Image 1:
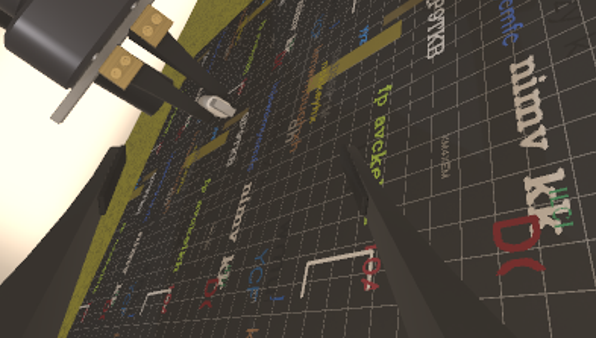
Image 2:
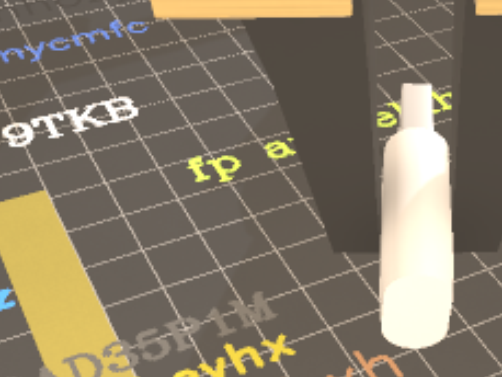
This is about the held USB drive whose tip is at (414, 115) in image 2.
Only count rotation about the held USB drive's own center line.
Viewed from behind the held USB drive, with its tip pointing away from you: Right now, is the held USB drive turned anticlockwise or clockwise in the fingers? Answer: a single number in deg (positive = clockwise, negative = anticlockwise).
5
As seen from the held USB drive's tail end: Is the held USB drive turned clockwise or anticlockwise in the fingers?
Clockwise
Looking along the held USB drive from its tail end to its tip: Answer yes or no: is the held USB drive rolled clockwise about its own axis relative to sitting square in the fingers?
Yes
